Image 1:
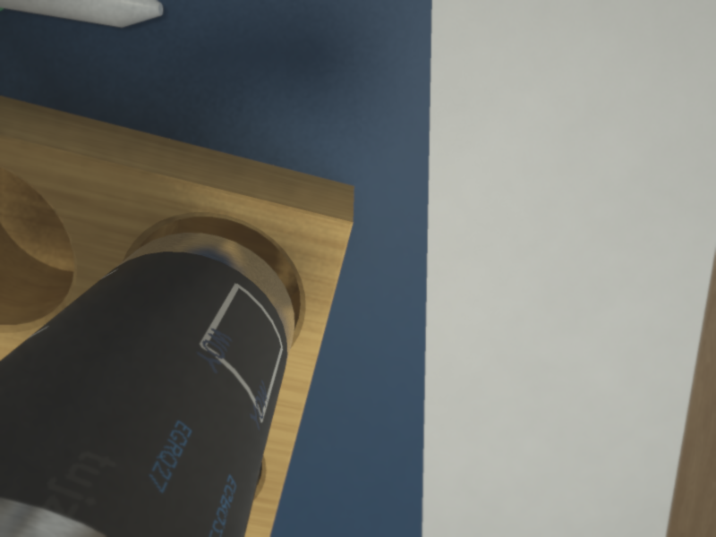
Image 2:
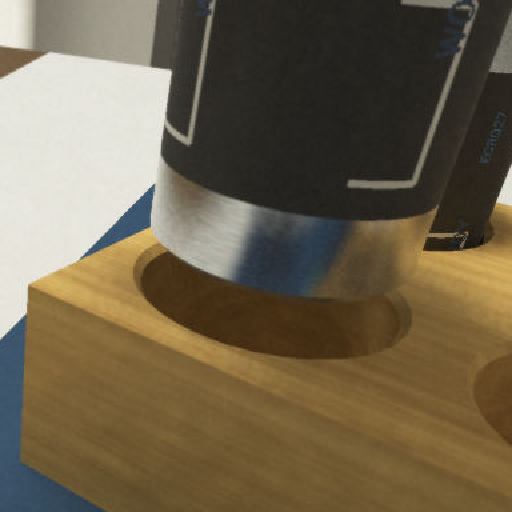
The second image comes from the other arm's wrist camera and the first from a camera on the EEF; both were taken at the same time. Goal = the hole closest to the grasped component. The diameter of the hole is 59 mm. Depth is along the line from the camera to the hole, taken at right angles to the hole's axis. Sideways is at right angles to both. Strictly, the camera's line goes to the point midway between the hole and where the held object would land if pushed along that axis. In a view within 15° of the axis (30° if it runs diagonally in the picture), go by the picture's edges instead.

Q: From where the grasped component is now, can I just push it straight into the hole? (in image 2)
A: Yes. It's lined up and straight, so slide it straight in.
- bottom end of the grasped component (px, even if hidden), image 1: (205, 315)
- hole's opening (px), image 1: (213, 301)
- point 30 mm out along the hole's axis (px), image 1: (182, 350)
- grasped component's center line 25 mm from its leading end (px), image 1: (177, 360)
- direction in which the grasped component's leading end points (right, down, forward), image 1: [0.01, -0.39, 0.92]
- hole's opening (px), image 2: (269, 286)
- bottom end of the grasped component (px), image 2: (277, 245)
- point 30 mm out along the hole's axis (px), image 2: (302, 154)
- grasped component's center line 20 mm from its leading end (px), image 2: (300, 154)
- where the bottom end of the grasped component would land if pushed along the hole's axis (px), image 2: (267, 286)
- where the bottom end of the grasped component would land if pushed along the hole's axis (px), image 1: (214, 301)
